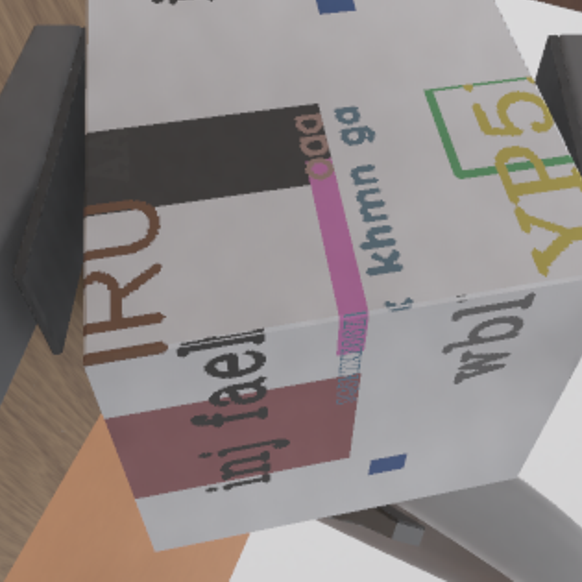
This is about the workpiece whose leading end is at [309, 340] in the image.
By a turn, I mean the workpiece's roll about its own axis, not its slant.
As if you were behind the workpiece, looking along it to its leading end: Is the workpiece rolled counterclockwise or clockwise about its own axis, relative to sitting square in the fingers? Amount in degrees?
11.3° counterclockwise
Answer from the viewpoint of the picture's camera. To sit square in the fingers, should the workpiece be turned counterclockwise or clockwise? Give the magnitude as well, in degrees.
11.3° clockwise
